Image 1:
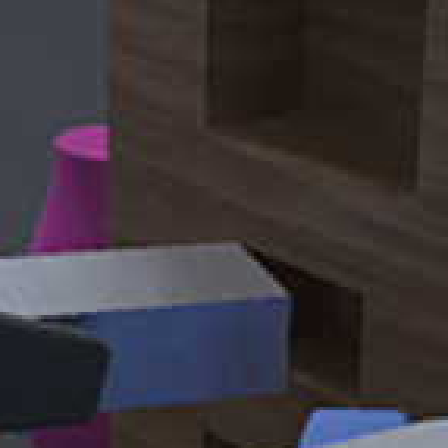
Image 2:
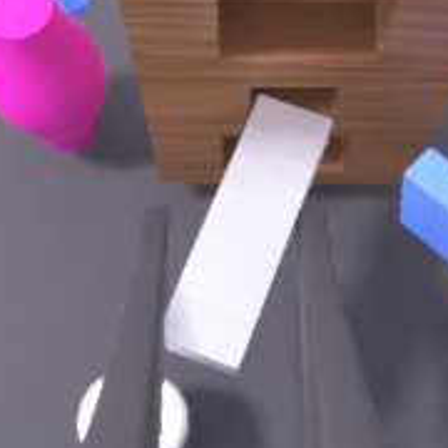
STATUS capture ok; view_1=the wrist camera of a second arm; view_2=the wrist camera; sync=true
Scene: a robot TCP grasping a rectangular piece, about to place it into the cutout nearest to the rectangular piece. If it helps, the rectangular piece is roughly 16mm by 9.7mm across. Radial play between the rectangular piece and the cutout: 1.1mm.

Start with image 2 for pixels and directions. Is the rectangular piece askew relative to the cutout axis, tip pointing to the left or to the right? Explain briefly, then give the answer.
Tip at [294, 118]
50 mm back along its center line: [205, 338]
If it were straight, that would be at [300, 356]
The difference has a component of 95.0 px to the left
At about 5.3 px/mm, that's 95.0 / 5.3 = 17.9 mm
Its tail end leans asin(17.9 / 50) = 21° that way, so its tip points to the right
Final answer: right
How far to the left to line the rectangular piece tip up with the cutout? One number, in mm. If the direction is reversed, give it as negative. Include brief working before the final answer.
Tip at [294, 118], cutout at [292, 101]
Gap along the axis ≈ 5.3 mm
Pushed straight in, it lands at [293, 95]
Its miss has a component of 1.7 px to the right
Scale that way ≈ 4.69 px/mm
Offset = 1.7 / 4.69 = 0.4 mm
Final answer: 0.4
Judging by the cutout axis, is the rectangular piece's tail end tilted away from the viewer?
no
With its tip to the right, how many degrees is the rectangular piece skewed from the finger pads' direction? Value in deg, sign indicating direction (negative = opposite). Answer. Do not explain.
21
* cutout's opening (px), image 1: [299, 325]
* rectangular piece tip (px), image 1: [260, 315]
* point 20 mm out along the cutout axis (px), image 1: [136, 370]
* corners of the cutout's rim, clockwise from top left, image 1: [243, 244], [364, 294], [358, 409], [240, 354]
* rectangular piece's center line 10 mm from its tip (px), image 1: [161, 323]
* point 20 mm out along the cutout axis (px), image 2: [294, 187]
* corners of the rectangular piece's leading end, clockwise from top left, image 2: [259, 94], [333, 119], [327, 140], [258, 116]
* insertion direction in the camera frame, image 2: [0.00, -0.94, 0.33]
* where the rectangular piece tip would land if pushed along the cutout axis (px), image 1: [301, 304]
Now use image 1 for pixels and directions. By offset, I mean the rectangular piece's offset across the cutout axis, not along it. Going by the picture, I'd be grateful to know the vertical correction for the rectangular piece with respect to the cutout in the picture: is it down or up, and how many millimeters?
Down, 2.0 mm
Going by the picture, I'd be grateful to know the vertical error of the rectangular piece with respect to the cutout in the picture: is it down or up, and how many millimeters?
Up, 2.0 mm
